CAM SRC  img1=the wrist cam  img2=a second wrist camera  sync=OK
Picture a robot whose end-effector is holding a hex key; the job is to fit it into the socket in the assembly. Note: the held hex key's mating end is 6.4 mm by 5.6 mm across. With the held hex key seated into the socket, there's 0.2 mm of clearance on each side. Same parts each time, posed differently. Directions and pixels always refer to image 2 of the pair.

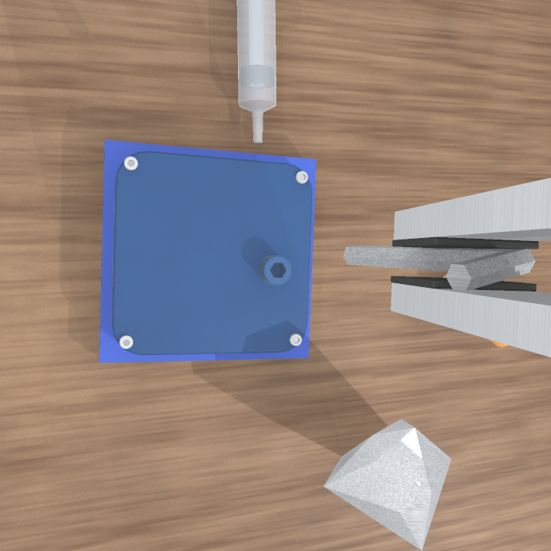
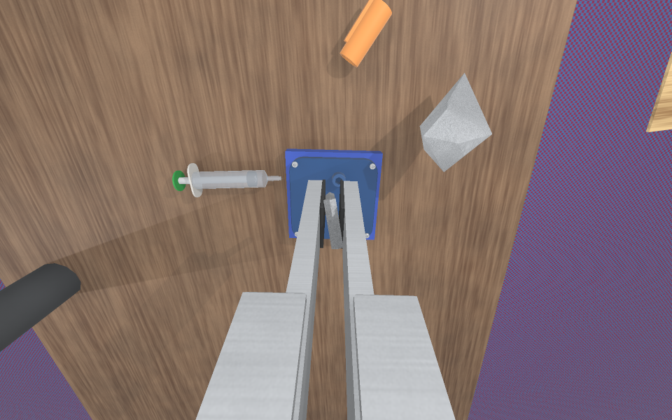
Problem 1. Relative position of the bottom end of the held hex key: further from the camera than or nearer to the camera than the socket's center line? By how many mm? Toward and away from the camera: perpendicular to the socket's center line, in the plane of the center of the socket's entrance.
Nearer, 5.9 mm

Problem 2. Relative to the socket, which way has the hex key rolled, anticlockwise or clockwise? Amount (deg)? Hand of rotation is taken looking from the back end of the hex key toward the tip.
Anticlockwise, 11°

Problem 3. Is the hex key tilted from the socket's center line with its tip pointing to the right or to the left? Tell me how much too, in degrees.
Left, 1°

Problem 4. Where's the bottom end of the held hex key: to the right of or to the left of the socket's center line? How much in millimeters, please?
Left, 6.7 mm

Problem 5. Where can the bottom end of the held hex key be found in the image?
(330,196)

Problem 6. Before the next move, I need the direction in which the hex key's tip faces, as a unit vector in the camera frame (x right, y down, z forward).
[-0.02, -0.12, 0.99]

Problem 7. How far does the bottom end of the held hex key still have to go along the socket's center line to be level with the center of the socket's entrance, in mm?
54.1 mm

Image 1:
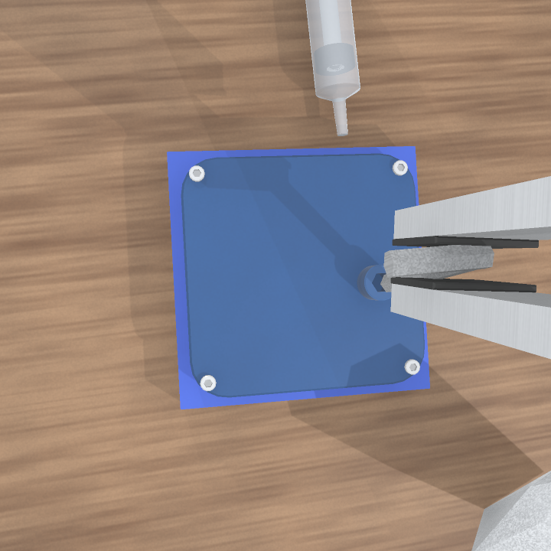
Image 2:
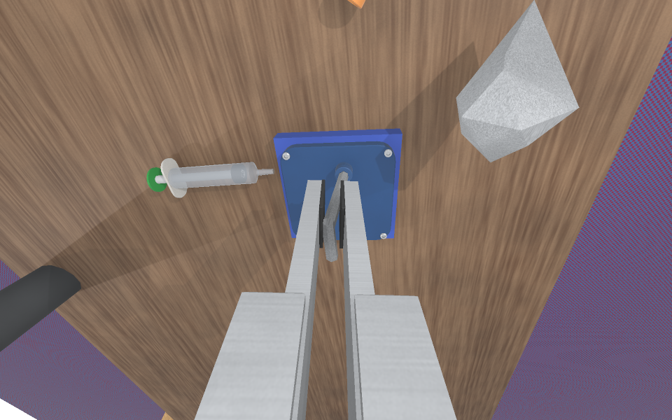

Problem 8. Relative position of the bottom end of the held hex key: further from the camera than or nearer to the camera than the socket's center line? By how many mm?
Nearer, 1.5 mm

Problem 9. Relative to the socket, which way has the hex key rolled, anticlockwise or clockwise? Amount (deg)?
Anticlockwise, 2°

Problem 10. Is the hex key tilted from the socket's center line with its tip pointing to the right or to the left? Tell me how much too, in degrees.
Right, 5°

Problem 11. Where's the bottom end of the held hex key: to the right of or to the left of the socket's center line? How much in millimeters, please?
Right, 0.2 mm

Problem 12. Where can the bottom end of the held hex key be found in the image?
(343,175)

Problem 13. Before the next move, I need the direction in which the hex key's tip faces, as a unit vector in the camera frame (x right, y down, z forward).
[0.16, -0.54, 0.83]

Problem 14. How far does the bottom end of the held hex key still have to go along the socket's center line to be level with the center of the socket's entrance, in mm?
2.9 mm

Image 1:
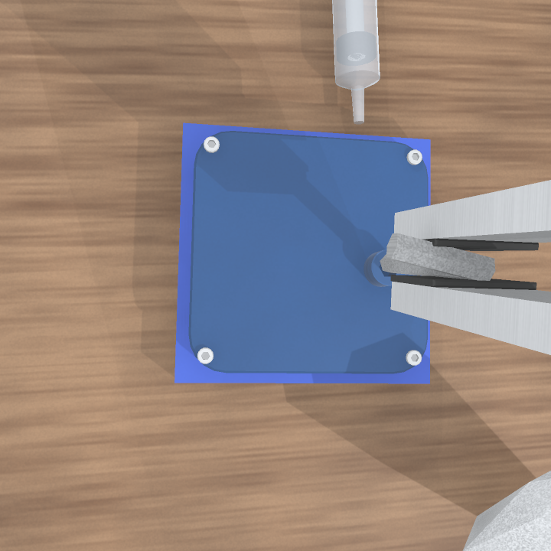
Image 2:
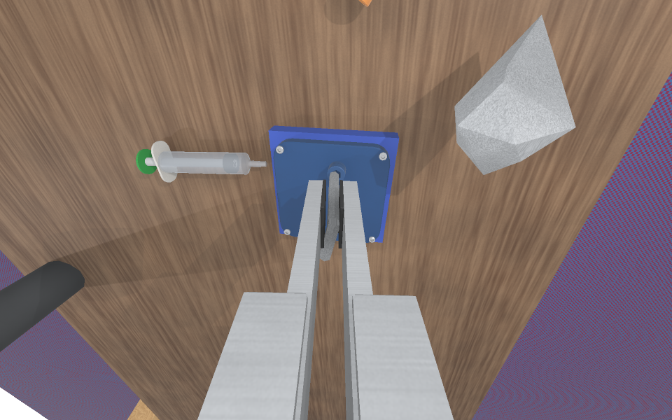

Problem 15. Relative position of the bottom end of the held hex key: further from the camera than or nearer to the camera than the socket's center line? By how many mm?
Further, 0.6 mm

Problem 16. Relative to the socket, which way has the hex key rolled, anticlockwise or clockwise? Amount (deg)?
Clockwise, 12°

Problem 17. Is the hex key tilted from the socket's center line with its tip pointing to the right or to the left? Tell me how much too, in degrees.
Left, 6°

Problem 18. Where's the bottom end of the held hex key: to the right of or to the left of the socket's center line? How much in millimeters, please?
Left, 1.1 mm

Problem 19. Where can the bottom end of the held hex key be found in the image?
(334,175)

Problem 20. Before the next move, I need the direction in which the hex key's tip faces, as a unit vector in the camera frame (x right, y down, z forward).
[0.01, -0.54, 0.84]

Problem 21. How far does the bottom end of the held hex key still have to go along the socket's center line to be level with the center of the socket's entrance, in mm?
0.4 mm
